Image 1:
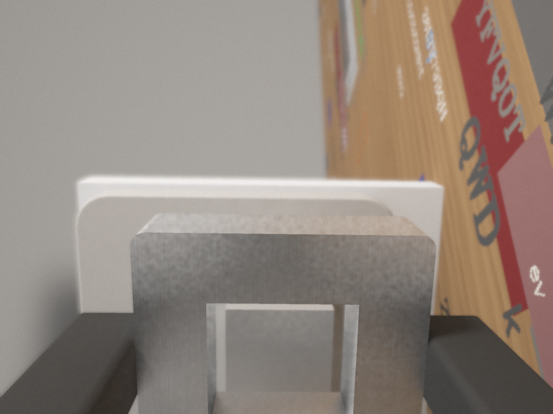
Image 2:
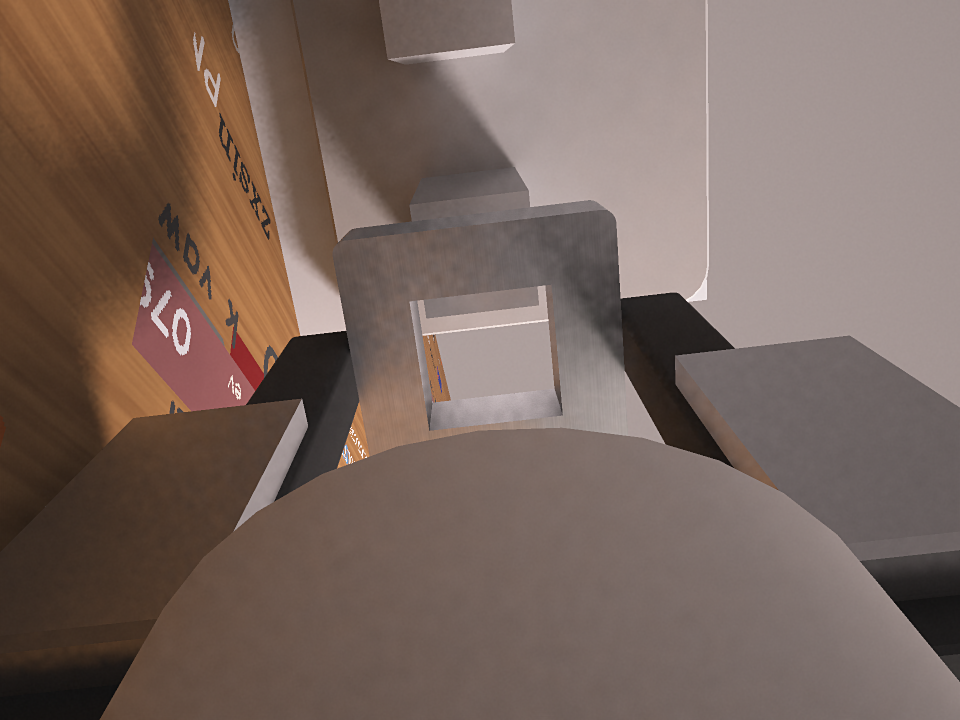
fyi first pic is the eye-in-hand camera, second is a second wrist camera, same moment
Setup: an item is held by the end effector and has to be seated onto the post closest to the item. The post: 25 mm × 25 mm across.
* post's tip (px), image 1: [278, 359]
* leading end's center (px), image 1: [279, 334]
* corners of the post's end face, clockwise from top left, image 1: [225, 309], [334, 310], [330, 408], [225, 407]
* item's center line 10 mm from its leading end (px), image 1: [281, 361]
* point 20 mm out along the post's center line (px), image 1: [281, 410]
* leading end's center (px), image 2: [486, 337]
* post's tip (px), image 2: [475, 256]
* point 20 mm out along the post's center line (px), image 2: [477, 279]
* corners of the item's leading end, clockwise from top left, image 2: [342, 229], [601, 198], [615, 434], [384, 461]
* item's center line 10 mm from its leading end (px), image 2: [487, 353]
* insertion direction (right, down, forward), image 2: [-0.02, -0.35, 0.94]
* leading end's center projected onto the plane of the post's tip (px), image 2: [484, 315]
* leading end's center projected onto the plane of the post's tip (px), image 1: [278, 306]
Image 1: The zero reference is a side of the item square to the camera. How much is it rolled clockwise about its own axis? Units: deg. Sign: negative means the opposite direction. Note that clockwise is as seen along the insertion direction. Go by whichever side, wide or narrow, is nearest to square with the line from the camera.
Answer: 3
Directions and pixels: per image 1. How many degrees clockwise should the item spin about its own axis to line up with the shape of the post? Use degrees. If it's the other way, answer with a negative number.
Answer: 0
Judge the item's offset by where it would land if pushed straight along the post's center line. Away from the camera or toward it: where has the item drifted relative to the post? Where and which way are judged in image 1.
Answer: Toward it
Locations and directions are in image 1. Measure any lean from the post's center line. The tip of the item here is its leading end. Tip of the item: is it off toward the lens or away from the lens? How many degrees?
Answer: Toward the lens, 2°
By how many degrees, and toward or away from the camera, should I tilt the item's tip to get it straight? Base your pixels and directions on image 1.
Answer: 2 degrees, away from the camera.
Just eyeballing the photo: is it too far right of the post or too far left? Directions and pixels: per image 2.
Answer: It's too far right.
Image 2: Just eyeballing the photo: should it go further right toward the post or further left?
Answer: It should go further left.
